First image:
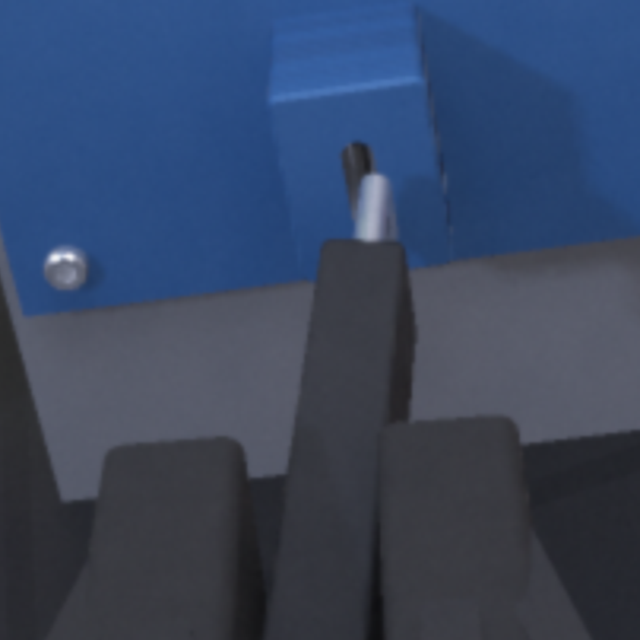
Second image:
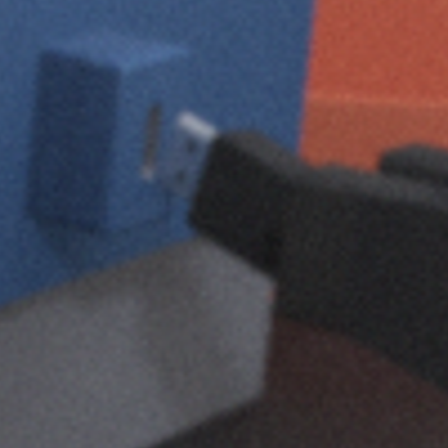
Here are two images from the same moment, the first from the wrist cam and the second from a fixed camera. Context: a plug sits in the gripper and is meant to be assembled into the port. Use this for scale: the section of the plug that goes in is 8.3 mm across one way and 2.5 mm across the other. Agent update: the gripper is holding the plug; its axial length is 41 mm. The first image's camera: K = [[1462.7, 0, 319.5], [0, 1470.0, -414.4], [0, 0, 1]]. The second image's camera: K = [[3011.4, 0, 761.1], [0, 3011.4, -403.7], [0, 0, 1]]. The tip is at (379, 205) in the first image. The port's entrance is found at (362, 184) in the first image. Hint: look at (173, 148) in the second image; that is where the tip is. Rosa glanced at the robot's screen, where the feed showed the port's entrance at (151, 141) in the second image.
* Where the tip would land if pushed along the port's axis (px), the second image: (158, 144)

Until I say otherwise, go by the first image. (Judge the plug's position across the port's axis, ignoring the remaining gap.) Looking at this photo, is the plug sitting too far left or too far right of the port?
It's sitting too far right.

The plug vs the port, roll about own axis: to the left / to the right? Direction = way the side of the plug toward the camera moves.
Right
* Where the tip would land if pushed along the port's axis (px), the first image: (378, 188)
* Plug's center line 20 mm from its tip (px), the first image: (351, 450)
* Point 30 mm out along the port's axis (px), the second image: (387, 198)
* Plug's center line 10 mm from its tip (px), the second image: (236, 187)
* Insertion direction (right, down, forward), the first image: [0.00, -0.30, 0.95]

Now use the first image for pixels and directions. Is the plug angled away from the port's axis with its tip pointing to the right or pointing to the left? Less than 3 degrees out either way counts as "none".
Right

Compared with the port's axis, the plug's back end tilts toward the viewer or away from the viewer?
Away

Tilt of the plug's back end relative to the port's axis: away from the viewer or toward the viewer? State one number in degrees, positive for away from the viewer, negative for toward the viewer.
+12.9
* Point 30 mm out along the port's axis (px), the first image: (375, 507)

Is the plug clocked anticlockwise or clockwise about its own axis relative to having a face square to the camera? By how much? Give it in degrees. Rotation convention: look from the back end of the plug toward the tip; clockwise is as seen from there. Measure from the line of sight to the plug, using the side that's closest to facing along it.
9.8 degrees anticlockwise
